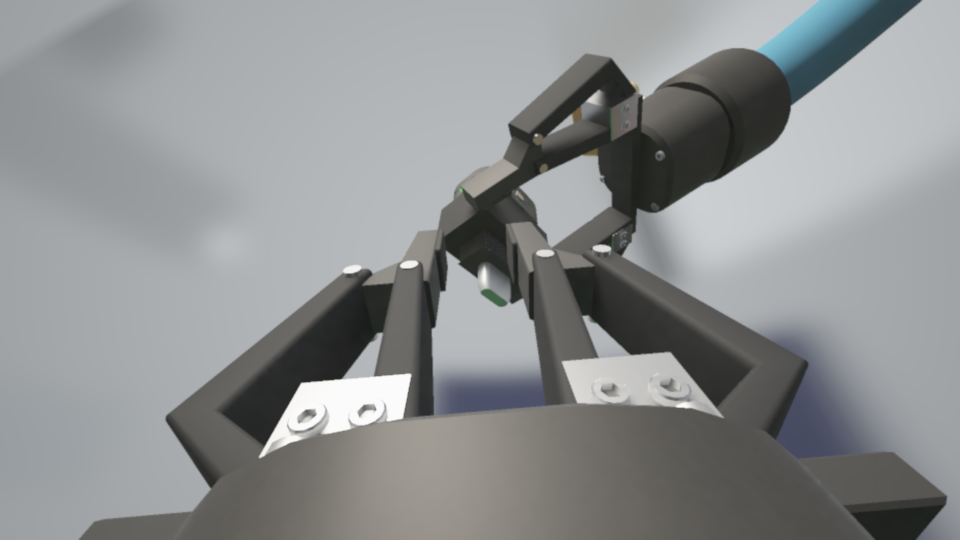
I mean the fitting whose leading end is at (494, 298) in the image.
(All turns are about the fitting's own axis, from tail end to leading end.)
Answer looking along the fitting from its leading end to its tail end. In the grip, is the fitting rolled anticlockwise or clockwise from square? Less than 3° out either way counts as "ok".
anticlockwise
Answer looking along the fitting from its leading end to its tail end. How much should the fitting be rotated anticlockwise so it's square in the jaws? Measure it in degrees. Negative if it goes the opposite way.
-27
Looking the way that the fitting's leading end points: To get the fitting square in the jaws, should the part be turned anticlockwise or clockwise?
anticlockwise
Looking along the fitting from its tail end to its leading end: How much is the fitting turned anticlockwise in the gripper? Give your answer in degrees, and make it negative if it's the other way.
-27
